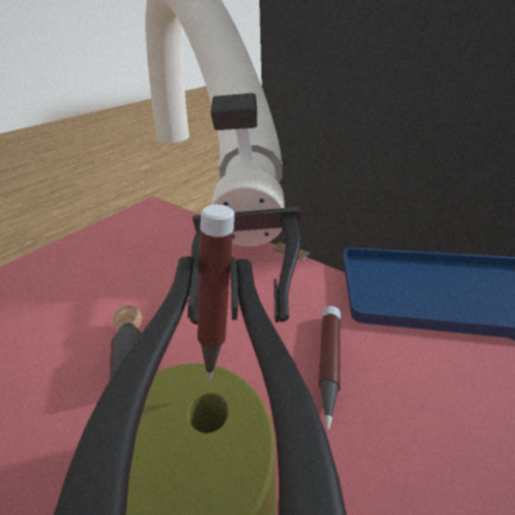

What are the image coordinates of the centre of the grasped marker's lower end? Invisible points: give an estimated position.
[209, 379]
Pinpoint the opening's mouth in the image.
[208, 411]
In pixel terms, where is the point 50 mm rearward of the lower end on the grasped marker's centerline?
[213, 301]
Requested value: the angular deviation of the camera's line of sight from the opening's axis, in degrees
33.5°
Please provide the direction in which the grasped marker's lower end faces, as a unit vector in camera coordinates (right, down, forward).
[-0.06, 0.94, 0.35]
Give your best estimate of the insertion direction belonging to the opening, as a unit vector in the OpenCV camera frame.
[0.07, 0.91, 0.42]
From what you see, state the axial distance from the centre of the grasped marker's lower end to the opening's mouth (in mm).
11 mm
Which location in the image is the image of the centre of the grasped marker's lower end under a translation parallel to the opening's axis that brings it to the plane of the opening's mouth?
[211, 393]
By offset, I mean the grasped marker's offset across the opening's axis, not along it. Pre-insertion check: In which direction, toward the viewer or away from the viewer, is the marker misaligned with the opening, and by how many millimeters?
Away from the viewer, 10 mm
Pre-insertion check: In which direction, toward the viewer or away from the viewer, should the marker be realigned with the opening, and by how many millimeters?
Toward the viewer, 10 mm
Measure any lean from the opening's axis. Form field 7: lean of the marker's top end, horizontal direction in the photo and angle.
Right, 7.7°
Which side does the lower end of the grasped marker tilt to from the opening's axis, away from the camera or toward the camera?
Toward
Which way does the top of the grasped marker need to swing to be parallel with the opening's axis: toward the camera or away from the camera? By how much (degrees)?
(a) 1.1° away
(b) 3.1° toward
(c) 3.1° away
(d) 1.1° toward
b
